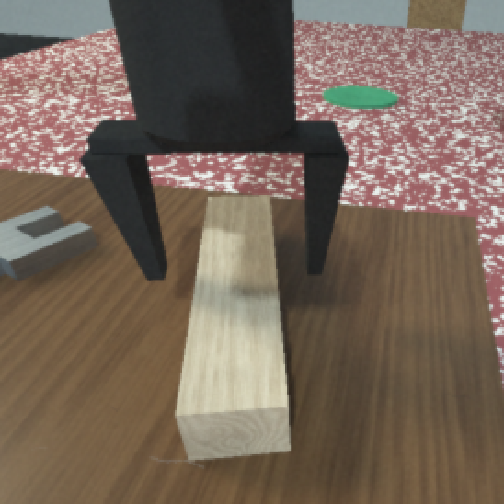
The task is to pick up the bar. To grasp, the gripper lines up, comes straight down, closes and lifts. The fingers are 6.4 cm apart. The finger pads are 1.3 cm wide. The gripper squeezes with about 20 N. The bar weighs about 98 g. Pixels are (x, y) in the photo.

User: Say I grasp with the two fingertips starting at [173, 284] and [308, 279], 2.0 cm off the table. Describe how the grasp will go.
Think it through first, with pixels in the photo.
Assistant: Way in: clear.
The fingers overlap it by 0.5 cm from their tips.
Width at the pads: 3.6 cm
Once gripped, the pads press on it head-on.
Weight: about 98 g
Center of mass: [239, 294], 0.1 cm horizontally from the middle of where it's gripped
The pads can hold that.
Answer: It's held firmly, and lifts cleanly.
